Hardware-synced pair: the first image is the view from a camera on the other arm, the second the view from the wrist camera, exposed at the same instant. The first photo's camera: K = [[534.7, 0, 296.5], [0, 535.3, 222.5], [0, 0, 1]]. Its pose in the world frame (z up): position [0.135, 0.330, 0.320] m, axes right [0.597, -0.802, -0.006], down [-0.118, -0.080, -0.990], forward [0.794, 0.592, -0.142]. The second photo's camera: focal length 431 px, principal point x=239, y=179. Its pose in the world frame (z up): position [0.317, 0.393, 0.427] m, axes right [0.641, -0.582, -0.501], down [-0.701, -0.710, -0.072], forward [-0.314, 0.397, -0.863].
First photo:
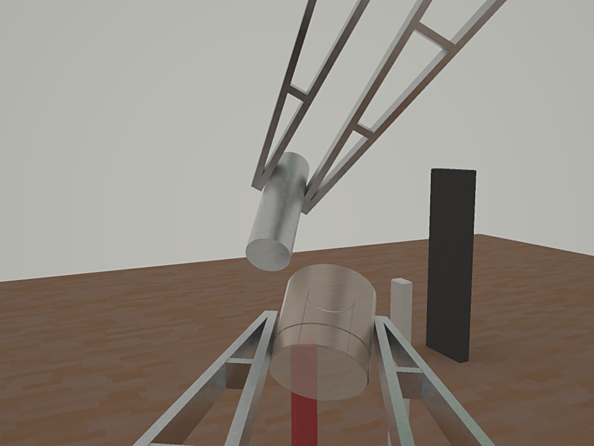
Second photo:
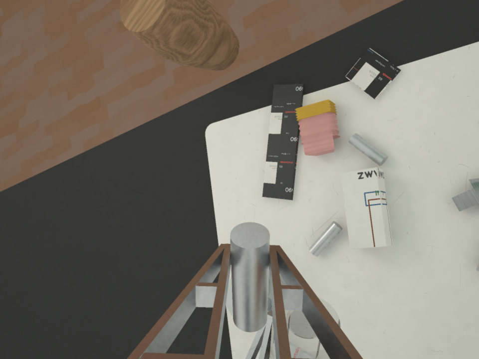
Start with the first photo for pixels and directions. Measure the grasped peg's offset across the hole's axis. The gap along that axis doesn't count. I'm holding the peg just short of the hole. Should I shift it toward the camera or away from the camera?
I should shift it away from the camera.
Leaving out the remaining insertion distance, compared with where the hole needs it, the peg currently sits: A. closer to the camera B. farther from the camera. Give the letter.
A
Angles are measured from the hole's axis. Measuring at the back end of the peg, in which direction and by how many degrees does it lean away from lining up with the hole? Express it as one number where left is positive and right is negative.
+2°
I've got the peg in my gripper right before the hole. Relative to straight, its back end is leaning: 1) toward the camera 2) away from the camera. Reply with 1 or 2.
2
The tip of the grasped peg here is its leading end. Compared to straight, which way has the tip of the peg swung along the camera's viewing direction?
Toward the camera
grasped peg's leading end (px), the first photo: x=268, y=255
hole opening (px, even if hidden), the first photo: x=331, y=294
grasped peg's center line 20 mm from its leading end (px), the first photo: x=280, y=205
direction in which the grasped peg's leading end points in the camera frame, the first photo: [-0.14, 0.66, -0.74]
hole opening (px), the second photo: x=306, y=320
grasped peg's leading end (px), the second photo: x=250, y=317
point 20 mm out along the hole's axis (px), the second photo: x=311, y=283
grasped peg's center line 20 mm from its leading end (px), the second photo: x=250, y=277
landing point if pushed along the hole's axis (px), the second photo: x=250, y=321
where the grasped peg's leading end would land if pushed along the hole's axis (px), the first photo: x=266, y=260
